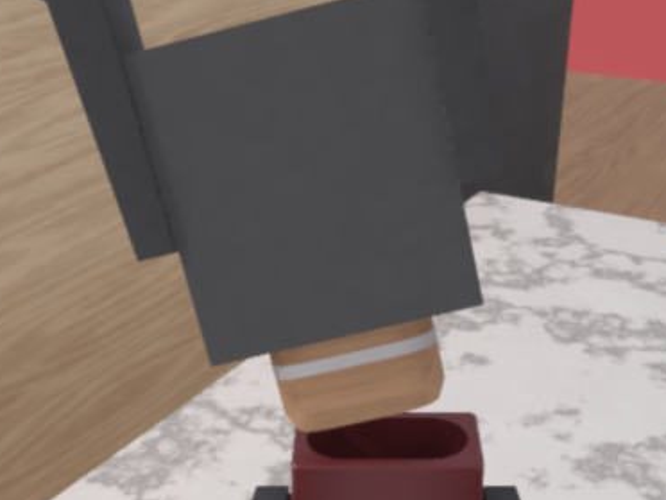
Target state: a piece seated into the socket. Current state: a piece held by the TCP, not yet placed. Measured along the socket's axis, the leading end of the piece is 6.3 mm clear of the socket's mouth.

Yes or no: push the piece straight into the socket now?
No. Swing the piece's rear end 13° right and 17° toward the camera, pivoting on its leading end. Shift the piece 3.1 mm right and 2.1 mm away from the camera. Then slide it straight in.

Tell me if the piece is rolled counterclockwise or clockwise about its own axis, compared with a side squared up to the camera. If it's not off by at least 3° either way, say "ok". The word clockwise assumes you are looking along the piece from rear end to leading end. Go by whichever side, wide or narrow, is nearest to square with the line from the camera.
clockwise

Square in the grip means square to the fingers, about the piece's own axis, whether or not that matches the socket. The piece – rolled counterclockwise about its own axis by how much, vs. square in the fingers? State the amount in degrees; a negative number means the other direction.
0

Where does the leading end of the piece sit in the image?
x=368, y=411

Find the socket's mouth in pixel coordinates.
x=387, y=437

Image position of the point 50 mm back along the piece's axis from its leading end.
x=289, y=86

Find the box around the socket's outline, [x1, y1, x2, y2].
[307, 417, 467, 459]

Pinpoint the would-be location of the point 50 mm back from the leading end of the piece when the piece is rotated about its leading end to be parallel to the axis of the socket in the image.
x=368, y=87

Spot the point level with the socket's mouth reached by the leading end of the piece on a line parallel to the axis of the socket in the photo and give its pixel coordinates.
x=368, y=444

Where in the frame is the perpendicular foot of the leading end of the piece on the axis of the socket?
x=387, y=404
